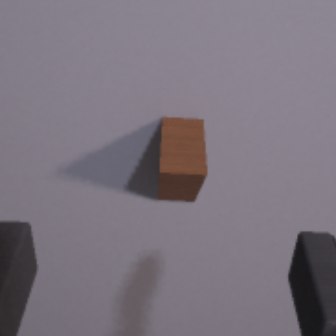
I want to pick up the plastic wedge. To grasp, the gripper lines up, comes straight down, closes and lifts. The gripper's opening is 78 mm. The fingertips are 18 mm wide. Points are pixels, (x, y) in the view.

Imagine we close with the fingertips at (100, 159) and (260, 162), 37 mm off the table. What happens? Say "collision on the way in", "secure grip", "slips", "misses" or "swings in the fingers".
secure grip
